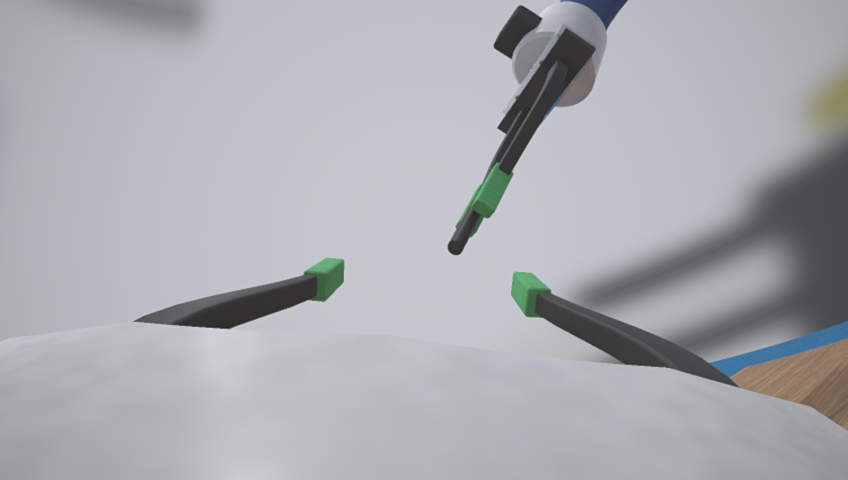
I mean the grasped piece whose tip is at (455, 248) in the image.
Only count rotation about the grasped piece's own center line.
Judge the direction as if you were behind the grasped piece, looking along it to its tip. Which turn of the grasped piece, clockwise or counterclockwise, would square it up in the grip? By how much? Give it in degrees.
10 deg counterclockwise

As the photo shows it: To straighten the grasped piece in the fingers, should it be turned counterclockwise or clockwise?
Clockwise
